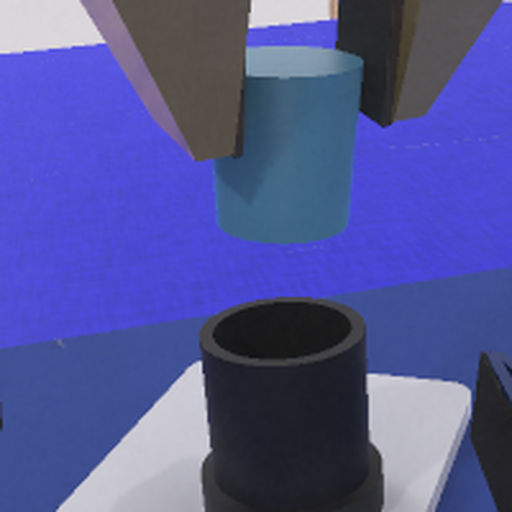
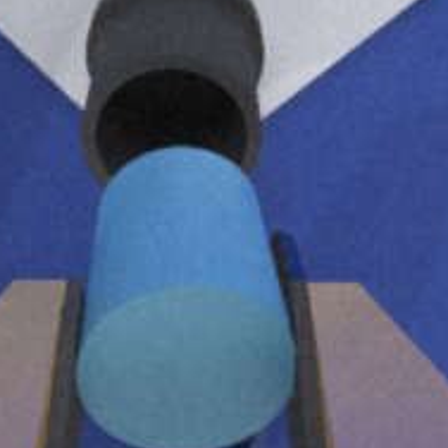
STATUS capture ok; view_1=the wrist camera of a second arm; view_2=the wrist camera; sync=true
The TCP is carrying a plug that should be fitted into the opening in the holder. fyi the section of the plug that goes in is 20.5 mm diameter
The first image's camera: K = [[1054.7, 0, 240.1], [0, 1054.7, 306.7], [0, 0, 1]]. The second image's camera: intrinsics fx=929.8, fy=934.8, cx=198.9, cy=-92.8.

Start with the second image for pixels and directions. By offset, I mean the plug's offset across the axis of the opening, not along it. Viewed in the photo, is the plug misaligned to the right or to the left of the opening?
Right
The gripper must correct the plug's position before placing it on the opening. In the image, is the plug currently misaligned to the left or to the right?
To the right
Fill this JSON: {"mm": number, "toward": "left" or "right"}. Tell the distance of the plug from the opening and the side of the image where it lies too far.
{"mm": 1, "toward": "right"}
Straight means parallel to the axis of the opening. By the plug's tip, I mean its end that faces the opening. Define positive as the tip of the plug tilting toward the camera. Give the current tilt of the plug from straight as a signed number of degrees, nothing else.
3
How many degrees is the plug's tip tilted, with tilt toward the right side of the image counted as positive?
-3°
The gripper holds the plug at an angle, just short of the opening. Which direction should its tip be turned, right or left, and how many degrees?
Right, 3 degrees
